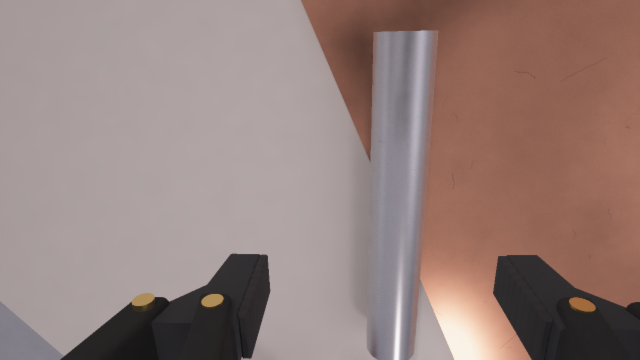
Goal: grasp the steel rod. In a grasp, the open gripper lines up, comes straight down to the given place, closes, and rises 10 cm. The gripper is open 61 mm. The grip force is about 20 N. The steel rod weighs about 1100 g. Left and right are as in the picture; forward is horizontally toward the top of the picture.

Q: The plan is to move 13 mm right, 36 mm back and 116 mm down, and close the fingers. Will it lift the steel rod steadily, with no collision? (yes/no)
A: yes

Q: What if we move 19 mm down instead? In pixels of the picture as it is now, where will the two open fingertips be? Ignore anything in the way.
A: (279, 240) and (473, 241)

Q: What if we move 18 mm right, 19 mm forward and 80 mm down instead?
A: (337, 137) and (477, 135)
